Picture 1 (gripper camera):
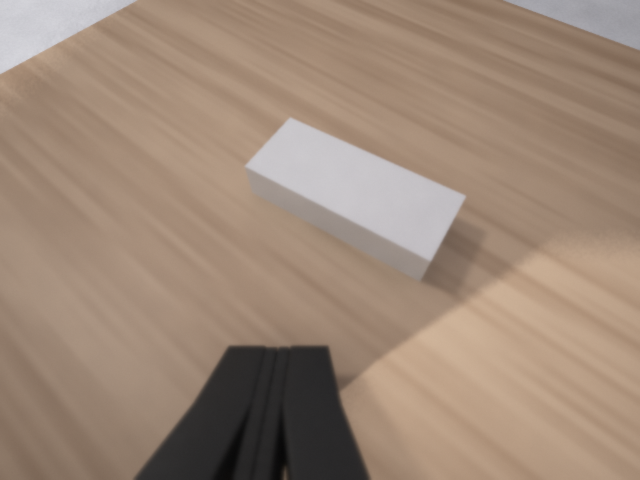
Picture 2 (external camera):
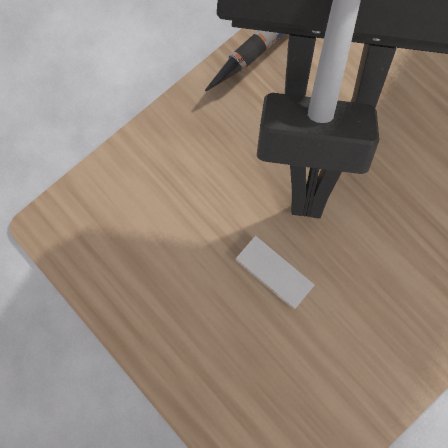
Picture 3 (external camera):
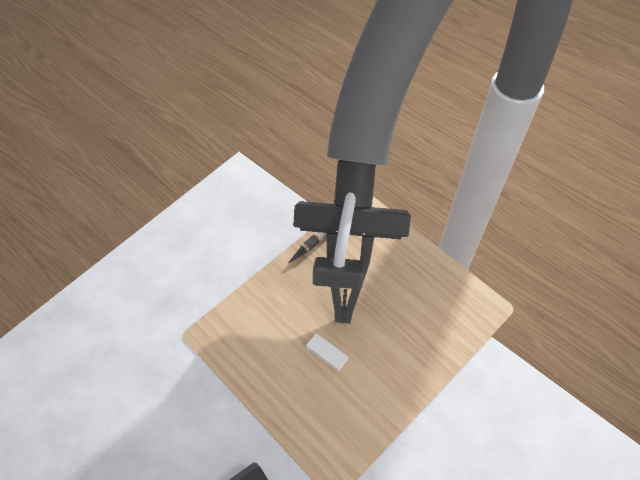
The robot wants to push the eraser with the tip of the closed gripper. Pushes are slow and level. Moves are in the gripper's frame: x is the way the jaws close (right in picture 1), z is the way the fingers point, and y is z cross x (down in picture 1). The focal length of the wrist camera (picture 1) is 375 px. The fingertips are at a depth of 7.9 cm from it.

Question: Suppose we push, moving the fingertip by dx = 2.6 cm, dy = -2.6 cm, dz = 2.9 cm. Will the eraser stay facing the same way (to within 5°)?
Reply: No.

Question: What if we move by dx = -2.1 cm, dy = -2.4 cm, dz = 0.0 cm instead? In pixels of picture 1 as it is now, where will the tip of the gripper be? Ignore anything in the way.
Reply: [163, 272]

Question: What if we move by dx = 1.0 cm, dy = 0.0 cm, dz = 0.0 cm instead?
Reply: [325, 375]
